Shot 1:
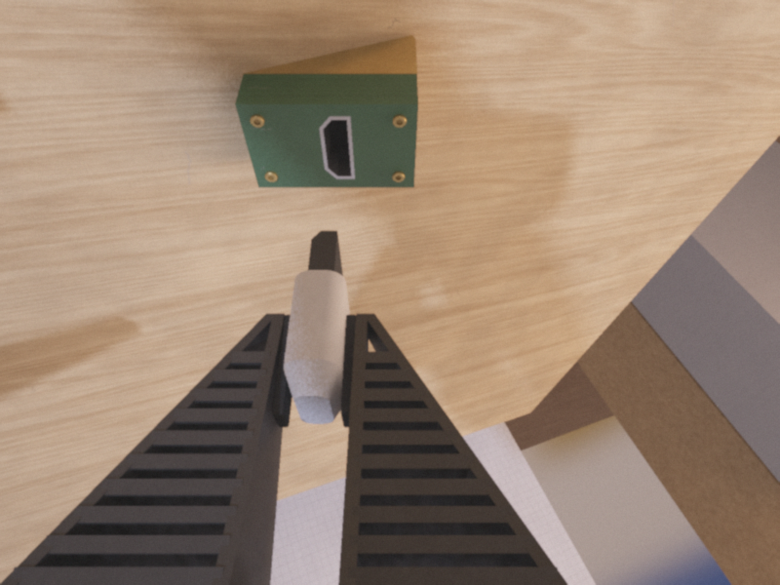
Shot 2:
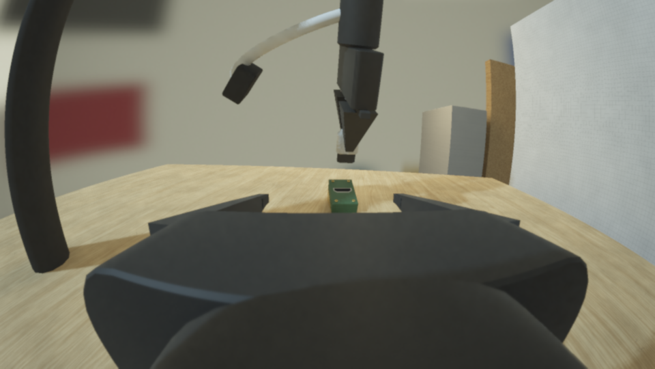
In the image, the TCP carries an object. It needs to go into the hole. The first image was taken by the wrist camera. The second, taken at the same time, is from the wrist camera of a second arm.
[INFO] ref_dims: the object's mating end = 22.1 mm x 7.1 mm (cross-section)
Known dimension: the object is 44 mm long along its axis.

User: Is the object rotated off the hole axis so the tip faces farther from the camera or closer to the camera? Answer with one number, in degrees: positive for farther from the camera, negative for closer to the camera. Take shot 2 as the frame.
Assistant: 0

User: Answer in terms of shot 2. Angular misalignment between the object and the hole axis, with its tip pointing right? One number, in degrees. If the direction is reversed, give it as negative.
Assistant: 0
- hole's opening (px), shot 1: (337, 149)
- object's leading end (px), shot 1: (327, 257)
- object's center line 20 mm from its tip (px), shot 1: (322, 319)
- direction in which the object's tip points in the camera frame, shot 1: [0.00, -0.82, 0.57]
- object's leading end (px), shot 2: (345, 161)
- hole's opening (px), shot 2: (342, 190)
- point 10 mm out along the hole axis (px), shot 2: (343, 184)
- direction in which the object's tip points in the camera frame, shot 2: [-0.06, 0.81, 0.59]
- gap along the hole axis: 44.3 mm
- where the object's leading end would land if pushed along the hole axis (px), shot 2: (342, 190)
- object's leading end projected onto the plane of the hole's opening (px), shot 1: (337, 148)
